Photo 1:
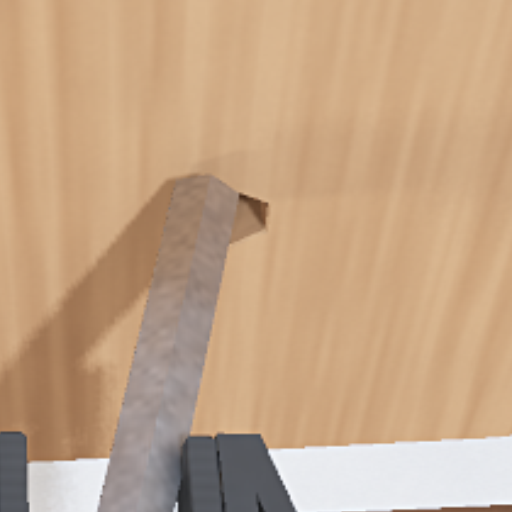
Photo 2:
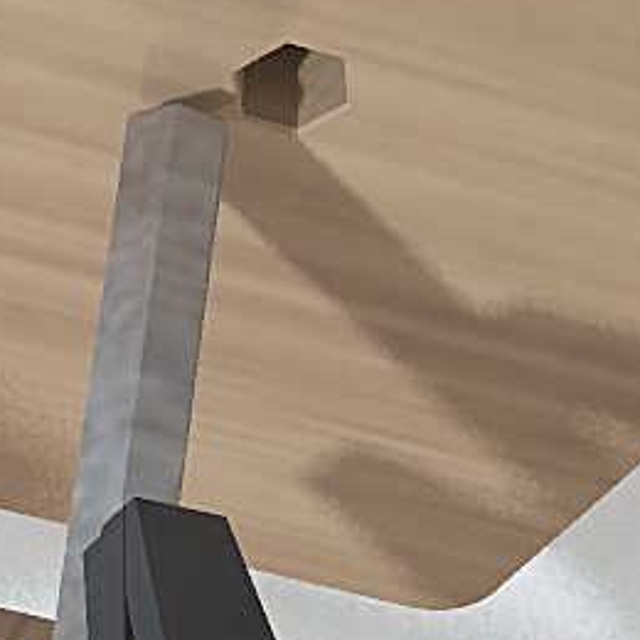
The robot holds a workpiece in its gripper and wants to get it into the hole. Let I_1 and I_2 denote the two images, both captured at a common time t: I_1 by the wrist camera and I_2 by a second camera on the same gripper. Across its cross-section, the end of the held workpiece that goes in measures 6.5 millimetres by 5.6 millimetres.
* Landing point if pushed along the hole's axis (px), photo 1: [202, 179]
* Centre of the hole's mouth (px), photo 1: [233, 220]
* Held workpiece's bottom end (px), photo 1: [204, 195]

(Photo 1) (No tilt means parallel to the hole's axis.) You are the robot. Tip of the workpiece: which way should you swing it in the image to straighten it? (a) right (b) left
b

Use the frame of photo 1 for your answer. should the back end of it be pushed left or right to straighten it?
right
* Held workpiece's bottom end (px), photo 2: [178, 127]
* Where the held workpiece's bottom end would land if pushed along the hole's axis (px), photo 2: [179, 101]

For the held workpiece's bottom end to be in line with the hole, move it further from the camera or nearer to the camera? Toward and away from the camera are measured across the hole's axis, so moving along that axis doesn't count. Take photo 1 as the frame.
Further

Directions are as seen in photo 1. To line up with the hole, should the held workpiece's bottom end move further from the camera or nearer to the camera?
Further
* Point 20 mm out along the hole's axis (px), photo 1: [260, 395]
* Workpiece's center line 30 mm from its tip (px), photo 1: [142, 476]
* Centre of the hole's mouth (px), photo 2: [292, 90]
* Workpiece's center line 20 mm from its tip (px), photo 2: [134, 446]

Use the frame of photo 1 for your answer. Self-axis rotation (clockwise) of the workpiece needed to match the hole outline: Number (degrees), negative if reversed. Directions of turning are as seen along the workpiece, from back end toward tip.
-8

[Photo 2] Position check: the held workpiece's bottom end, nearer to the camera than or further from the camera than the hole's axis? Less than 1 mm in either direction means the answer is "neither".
neither

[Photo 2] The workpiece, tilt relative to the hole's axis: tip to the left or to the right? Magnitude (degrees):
Right, 5°

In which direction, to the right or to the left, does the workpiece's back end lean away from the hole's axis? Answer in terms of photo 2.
Left
